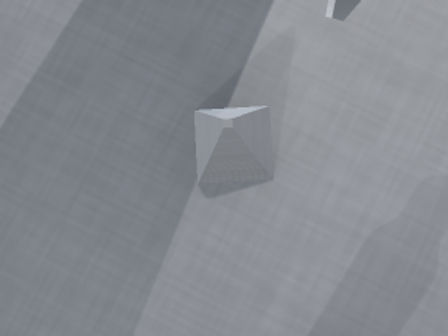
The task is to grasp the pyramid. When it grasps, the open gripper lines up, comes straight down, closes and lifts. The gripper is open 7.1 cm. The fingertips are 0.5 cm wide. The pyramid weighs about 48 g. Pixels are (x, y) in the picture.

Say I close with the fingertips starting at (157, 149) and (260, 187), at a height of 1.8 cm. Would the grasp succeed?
No
